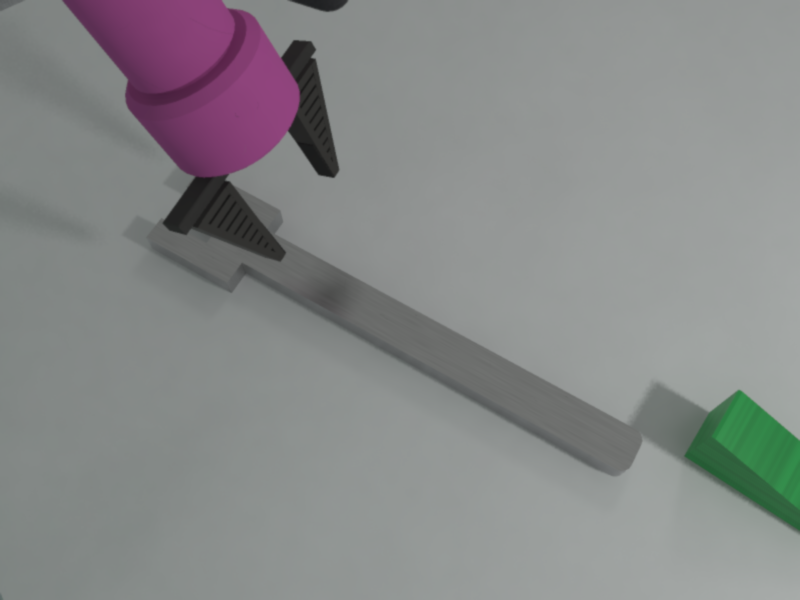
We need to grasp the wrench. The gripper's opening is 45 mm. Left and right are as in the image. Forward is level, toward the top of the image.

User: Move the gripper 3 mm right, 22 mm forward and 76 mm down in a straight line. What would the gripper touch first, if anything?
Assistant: The wrench
